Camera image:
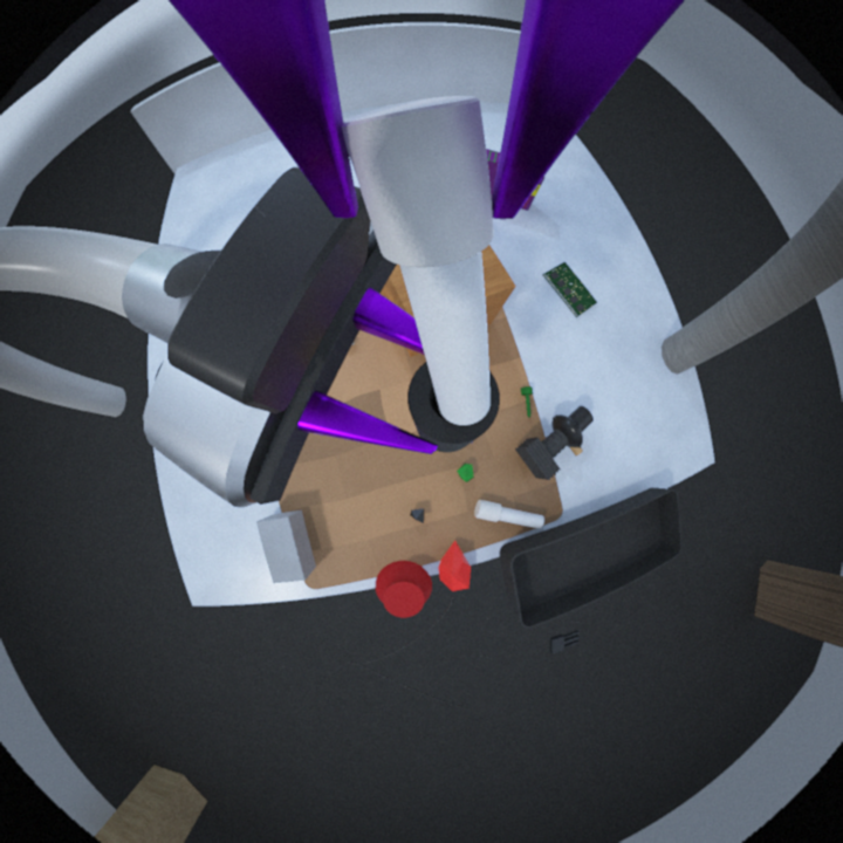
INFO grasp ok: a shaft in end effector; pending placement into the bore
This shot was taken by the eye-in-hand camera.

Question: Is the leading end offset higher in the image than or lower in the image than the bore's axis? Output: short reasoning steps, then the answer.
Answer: Leading end at [464, 405], bore at [454, 396]
Gap along the axis ≈ 2.6 mm
Pushed straight in, it lands at [464, 406]
Its miss has a component of 10.2 px down in the image
Scale that way ≈ 3.15 px/mm
Offset = 10.2 / 3.15 = 3.2 mm
Answer: lower
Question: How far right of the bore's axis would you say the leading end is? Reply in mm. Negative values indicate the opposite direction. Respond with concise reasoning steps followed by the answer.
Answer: Leading end at [464, 405], bore at [454, 396]
Gap along the axis ≈ 2.6 mm
Pushed straight in, it lands at [464, 406]
Its miss has a component of 9.7 px right
Scale that way ≈ 3.2 px/mm
Offset = 9.7 / 3.2 = 3.0 mm
Answer: 3.0
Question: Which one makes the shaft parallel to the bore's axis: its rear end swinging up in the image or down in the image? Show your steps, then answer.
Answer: Leading end at [464, 405]
50 mm back along its center line: [441, 261]
If it were straight, that would be at [495, 343]
The difference has a component of 92.9 px up in the image
At about 4.98 px/mm, that's 92.9 / 4.98 = 18.7 mm
Its rear end leans asin(18.7 / 50) = 22° that way, so its leading end points down in the image
Answer: down
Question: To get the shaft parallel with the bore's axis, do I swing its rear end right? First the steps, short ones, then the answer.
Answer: Leading end at [464, 405]
50 mm back along its center line: [441, 261]
If it were straight, that would be at [495, 343]
The difference has a component of 46.1 px left
At about 5.83 px/mm, that's 46.1 / 5.83 = 7.9 mm
Its rear end leans asin(7.9 / 50) = 9° that way, so its leading end points right
Answer: yes
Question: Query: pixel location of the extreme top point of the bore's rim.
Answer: [453, 372]
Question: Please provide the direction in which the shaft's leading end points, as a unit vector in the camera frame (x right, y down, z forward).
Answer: [0.19, 0.50, 0.84]
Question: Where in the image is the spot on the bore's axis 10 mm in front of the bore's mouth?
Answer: [456, 388]
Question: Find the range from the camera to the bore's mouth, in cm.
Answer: 10.3 cm
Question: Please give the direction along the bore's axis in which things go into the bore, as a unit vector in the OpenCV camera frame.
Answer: [0.03, 0.15, 0.99]
